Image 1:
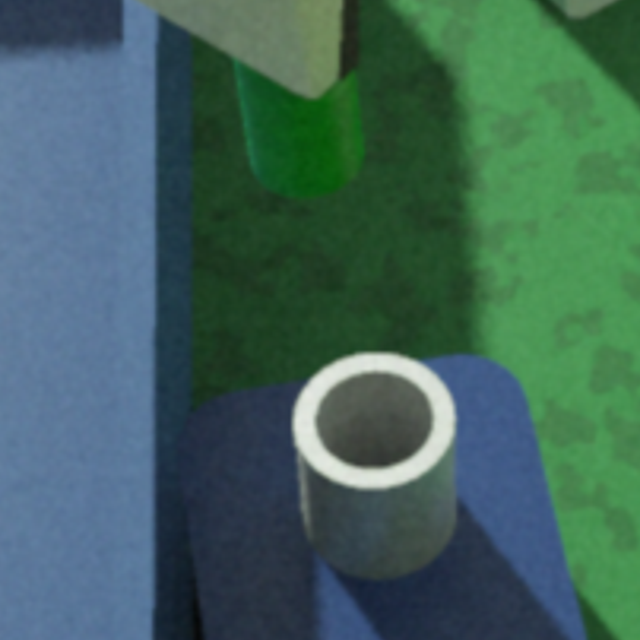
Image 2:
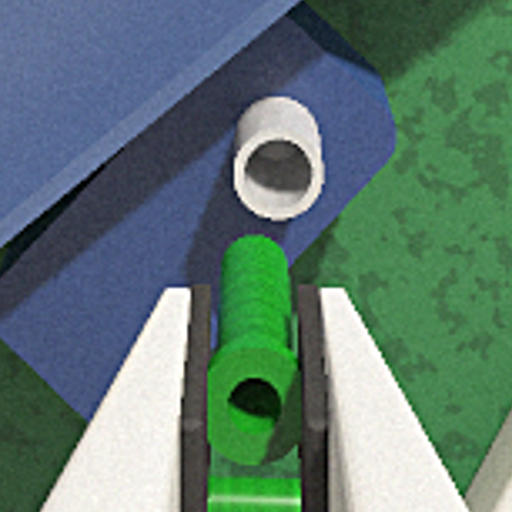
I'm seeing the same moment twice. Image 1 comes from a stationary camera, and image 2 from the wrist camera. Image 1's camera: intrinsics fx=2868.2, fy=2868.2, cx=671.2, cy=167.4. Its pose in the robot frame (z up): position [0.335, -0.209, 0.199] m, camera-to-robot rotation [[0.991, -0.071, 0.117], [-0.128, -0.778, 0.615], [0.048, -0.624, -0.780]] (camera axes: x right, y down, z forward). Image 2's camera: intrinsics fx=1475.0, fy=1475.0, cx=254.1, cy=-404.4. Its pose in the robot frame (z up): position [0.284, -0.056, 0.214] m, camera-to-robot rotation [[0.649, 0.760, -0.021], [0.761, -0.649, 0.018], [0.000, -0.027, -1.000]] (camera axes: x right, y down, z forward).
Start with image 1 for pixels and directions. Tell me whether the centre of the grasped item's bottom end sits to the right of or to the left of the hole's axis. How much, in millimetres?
left, 3.1 mm
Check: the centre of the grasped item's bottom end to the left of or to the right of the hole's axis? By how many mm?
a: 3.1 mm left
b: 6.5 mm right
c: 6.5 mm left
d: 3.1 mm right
a
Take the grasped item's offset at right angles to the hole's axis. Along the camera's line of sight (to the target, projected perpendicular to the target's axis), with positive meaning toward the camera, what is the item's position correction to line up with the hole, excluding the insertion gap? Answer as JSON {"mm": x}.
{"mm": -1.2}
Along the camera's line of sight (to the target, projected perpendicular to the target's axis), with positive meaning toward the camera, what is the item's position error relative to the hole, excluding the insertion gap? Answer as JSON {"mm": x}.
{"mm": 1.2}
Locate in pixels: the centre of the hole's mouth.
(374,419)
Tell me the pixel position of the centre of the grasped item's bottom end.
(307,155)
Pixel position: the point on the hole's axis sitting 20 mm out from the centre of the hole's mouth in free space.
(364,246)
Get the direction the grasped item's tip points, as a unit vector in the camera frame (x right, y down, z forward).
[-0.01, 0.65, 0.76]
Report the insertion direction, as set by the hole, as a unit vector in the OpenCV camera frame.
[-0.05, 0.62, 0.78]
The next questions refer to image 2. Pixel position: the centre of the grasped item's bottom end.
(254,269)
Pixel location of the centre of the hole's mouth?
(278,173)
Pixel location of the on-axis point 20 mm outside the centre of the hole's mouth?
(281,240)
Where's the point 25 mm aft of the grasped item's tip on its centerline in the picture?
(254,380)
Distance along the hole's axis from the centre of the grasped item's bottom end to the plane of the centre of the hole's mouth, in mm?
31.3 mm
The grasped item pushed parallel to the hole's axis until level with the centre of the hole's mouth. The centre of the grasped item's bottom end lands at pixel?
(254,160)
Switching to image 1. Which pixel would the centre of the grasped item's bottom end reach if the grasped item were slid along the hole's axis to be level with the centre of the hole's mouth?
(330,437)
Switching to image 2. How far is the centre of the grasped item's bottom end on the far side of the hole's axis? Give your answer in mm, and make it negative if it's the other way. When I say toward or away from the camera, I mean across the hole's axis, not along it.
-1.6
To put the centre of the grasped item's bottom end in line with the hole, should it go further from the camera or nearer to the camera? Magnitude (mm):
further, 1.6 mm
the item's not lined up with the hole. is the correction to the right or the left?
to the right
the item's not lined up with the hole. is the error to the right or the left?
to the left
